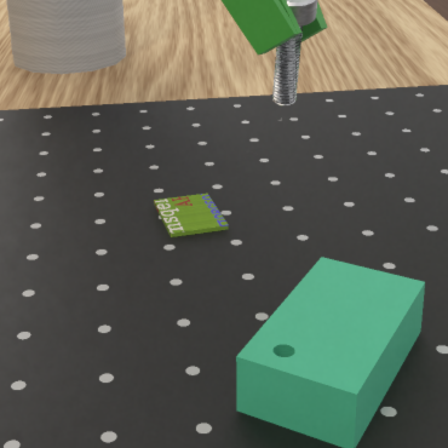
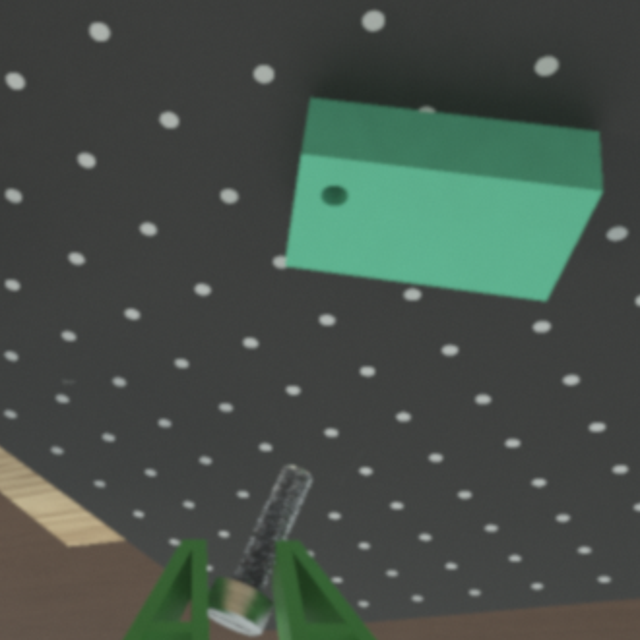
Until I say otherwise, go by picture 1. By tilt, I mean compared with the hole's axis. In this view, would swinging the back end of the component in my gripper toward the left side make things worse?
No
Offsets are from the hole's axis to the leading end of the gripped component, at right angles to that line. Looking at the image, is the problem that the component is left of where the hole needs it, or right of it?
It's left of it.
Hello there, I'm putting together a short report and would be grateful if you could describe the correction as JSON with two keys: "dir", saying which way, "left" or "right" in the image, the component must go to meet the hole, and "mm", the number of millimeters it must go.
{"dir": "right", "mm": 1}
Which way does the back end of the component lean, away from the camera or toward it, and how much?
Toward the camera, 17.9 degrees.
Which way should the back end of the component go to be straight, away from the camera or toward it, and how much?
Away from the camera, 17.9 degrees.
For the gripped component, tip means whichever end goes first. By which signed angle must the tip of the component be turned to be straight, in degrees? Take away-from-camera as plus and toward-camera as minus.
-17.9°
